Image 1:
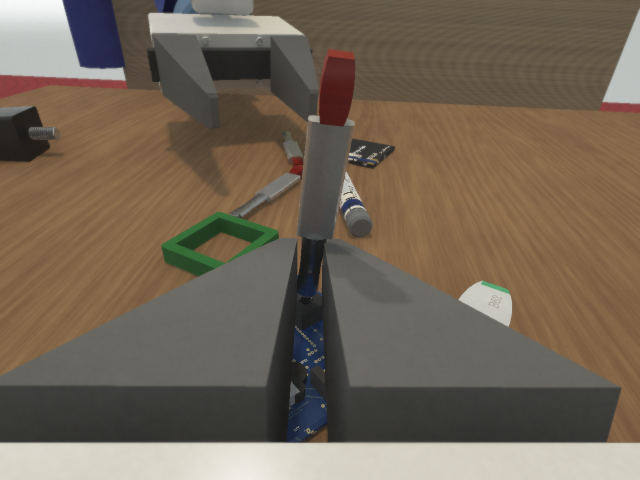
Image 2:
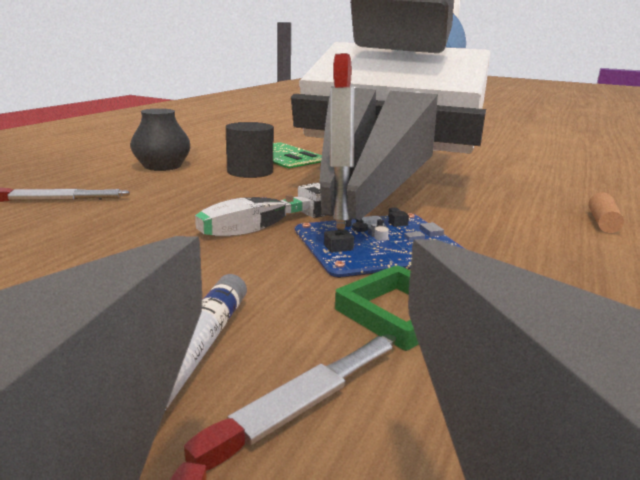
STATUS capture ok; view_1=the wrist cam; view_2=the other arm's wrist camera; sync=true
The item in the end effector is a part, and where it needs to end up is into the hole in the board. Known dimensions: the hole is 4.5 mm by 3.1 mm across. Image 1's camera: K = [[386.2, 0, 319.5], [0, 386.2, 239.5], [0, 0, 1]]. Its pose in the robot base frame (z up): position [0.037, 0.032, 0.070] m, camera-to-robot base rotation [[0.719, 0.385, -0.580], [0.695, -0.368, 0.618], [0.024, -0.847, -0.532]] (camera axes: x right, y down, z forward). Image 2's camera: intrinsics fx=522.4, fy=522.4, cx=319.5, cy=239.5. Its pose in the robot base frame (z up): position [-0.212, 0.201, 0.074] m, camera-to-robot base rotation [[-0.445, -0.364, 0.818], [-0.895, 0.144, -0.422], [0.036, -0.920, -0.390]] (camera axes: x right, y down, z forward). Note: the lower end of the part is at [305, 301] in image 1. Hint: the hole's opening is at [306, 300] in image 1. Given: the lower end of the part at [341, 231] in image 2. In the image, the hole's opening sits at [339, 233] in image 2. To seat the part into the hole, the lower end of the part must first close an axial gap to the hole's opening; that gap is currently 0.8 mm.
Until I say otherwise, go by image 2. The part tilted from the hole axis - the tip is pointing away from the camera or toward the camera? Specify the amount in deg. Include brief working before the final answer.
If it were straight, the part would be seen about 68° from end-on
It's seen about 78° from end-on
Its rear end leans 78 - 68 = 10° away from the camera, so its tip points toward the camera
Answer: 10° toward
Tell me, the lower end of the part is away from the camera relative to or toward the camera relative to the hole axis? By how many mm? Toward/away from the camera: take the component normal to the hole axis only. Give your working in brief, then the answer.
Image 2: tip at [341, 231], hole at [339, 233]
Image 1: tip at [305, 301], hole at [306, 300]
Let g be the gap along the axis, d the offset away from image 2's camera, and s the offset to the right in image 2
s ≈ 0.9 mm
In image 2 it looks 1.3 mm out along the axis: 0.93 g + 0.38 d = 1.3
In image 1 it looks -0.5 mm out along the axis: 0.75 g - 0.63 d - 0.17 s = -0.5
Solving: g = 0.8 mm, d = 1.5 mm
Answer: 1.5 mm away
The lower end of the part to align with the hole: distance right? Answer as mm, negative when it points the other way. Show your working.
Tip at [341, 231], hole at [339, 233]
Gap along the axis ≈ 0.8 mm
Pushed straight in, it lands at [341, 232]
Its miss has a component of 2.0 px right
Scale that way ≈ 2.31 px/mm
Offset = 2.0 / 2.31 = 0.9 mm
Answer: -0.9
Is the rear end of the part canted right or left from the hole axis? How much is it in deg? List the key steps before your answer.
Tip at [341, 231]
50 mm back along its center line: [342, 112]
If it were straight, that would be at [347, 114]
The difference has a component of 5.9 px left
At about 2.47 px/mm, that's 5.9 / 2.47 = 2.4 mm
Its rear end leans asin(2.4 / 50) = 3° that way, so its tip points right
Answer: 3° left
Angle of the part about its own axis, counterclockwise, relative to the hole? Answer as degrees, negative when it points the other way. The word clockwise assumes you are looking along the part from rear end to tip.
-38
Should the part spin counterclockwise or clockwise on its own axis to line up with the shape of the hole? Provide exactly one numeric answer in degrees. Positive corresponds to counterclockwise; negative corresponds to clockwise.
38
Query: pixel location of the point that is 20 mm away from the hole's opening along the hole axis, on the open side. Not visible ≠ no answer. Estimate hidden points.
[341, 189]
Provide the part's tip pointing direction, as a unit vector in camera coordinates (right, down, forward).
[0.00, 0.98, 0.22]
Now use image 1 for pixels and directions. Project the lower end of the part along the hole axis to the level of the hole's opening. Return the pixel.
[305, 303]
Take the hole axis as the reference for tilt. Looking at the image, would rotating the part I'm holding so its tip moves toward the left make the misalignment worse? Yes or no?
Yes
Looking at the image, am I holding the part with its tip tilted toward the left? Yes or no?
Yes
